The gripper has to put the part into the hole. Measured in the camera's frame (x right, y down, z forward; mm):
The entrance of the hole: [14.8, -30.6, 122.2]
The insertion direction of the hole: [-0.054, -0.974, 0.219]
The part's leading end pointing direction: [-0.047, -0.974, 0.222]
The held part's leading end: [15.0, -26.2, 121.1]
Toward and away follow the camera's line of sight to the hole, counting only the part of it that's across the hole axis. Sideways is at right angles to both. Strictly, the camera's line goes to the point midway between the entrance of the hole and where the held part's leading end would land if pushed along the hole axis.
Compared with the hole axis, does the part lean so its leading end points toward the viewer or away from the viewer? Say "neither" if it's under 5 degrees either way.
neither
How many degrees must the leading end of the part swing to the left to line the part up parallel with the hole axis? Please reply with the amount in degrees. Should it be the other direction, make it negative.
0
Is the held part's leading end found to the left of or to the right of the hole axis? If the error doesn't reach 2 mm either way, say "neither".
neither
